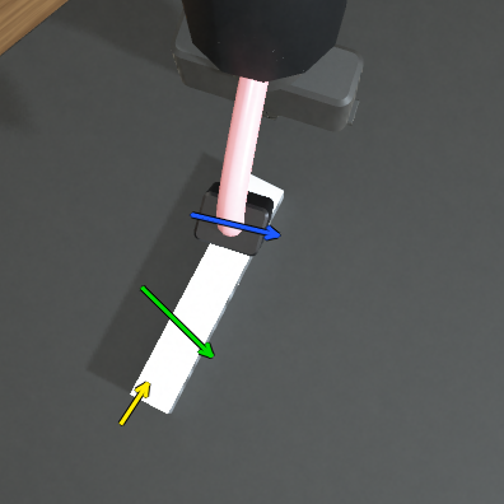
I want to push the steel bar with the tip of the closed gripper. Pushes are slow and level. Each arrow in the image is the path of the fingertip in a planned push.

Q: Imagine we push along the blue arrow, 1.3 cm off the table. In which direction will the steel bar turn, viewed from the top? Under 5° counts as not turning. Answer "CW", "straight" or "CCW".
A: CW
